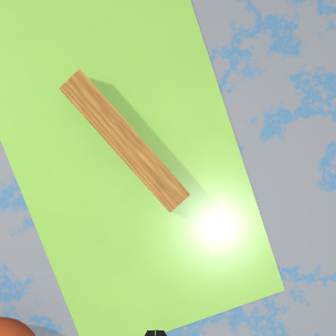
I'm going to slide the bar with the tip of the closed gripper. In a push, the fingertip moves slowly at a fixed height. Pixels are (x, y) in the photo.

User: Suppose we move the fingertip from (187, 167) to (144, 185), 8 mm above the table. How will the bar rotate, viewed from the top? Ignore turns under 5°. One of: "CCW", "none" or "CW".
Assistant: CW
